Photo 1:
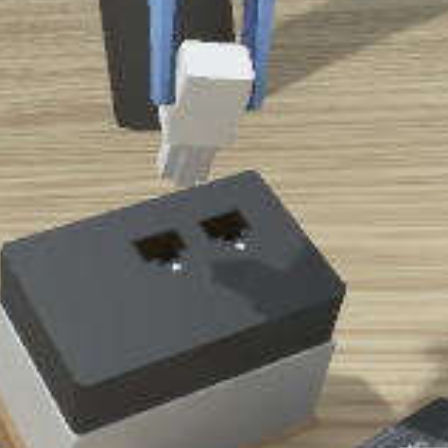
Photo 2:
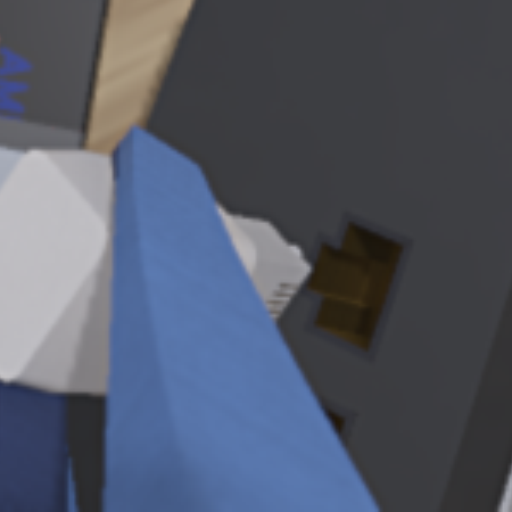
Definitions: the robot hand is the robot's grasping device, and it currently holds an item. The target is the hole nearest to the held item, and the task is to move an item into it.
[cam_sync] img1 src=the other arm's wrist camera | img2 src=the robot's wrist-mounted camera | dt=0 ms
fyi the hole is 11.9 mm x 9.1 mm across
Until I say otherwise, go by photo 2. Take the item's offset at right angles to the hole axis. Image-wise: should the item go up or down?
Up

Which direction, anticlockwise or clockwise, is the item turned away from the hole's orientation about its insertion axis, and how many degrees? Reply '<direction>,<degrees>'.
clockwise,19

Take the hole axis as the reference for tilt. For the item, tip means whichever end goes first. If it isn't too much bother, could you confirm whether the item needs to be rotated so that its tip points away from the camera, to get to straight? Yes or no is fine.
Yes

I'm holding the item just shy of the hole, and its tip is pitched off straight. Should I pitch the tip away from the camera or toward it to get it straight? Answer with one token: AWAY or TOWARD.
AWAY

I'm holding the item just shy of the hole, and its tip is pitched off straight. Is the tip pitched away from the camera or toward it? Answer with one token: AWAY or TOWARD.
TOWARD

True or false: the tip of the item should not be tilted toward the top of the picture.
True

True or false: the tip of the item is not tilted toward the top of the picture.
False

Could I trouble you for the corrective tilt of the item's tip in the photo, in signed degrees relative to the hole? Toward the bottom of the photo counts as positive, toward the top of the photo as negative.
+3°
